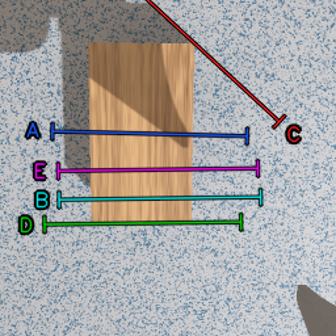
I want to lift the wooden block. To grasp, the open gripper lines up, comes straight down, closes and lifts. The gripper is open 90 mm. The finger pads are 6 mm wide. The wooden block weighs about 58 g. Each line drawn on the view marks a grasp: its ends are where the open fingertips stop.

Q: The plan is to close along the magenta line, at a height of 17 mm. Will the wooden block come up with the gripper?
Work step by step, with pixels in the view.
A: Open fingertips: (58, 171) and (257, 168)
Way in: clear.
The fingers overlap it by 13 mm from their tips.
Width at the pads: 42 mm
Once gripped, the pads press on it head-on.
Weight: about 58 g
Center of mass: (143, 129), 18 mm horizontally from the middle of where it's gripped
The pads can hold that.
Answer: Yes
